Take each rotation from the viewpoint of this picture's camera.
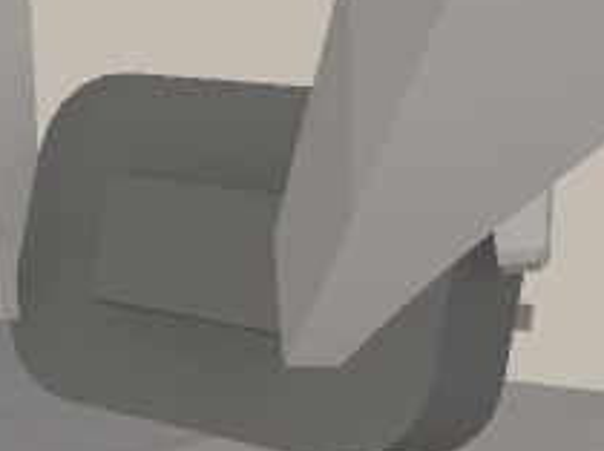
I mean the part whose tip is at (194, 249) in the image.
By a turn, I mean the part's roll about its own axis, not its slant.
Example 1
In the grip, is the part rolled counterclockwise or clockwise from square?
clockwise
